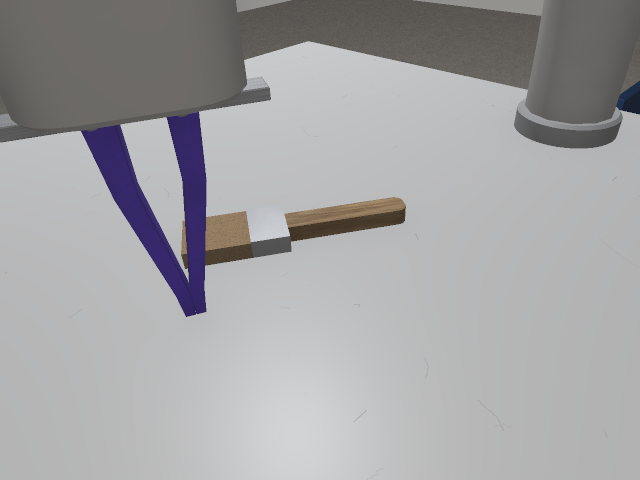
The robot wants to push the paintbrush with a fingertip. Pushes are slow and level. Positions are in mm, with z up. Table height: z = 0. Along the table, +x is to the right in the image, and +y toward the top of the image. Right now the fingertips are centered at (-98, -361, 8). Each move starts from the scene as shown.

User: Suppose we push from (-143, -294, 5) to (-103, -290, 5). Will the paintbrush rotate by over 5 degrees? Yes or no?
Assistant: No

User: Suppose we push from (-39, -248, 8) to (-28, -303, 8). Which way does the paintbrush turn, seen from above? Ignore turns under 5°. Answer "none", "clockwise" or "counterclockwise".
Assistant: clockwise

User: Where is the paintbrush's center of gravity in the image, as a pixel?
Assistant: (279, 228)

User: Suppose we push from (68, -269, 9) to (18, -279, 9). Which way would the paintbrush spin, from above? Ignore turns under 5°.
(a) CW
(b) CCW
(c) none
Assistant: c

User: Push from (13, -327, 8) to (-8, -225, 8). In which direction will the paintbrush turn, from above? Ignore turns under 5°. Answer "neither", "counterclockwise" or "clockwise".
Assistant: counterclockwise

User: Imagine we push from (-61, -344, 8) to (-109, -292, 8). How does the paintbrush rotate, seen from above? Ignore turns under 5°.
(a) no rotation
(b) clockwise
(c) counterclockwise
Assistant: b
